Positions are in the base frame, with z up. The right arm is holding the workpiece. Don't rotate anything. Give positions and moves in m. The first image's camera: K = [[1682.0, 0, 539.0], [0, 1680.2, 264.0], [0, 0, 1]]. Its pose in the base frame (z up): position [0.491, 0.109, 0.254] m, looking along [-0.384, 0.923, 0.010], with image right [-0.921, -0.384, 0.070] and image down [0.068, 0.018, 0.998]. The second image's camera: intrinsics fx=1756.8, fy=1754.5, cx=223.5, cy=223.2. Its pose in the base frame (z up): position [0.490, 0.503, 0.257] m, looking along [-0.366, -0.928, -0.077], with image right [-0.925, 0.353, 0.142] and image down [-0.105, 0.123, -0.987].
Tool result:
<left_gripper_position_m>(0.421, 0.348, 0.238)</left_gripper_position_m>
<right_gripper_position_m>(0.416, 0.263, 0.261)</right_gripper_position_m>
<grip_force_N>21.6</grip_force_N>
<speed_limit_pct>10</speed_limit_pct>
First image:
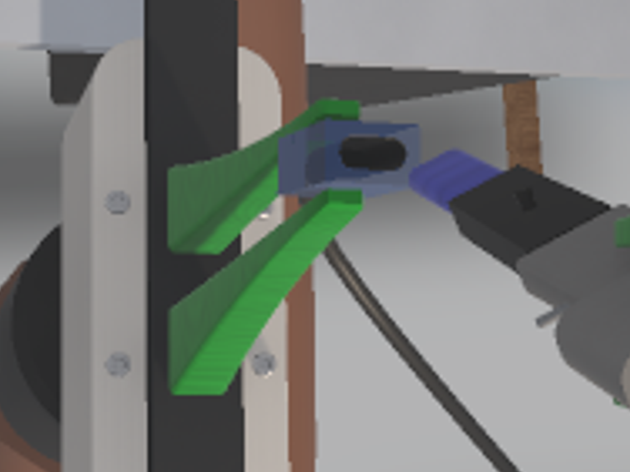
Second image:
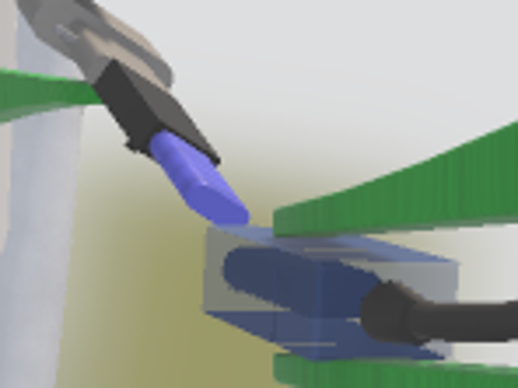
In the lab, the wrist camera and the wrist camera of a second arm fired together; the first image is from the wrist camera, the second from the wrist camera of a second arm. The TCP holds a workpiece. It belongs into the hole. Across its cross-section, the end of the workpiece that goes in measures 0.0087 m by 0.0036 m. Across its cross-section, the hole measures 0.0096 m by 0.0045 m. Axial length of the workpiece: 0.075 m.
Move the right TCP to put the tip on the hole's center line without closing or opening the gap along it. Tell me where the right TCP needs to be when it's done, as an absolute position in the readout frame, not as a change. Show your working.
Now at (0.416, 0.263, 0.261)
Move by (0.002, 0.000, -0.004)
x: 0.416 + 0.002 = 0.418
y: 0.263 + 0.000 = 0.263
z: 0.261 - 0.004 = 0.257
So: (0.418, 0.263, 0.257)
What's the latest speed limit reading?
10%
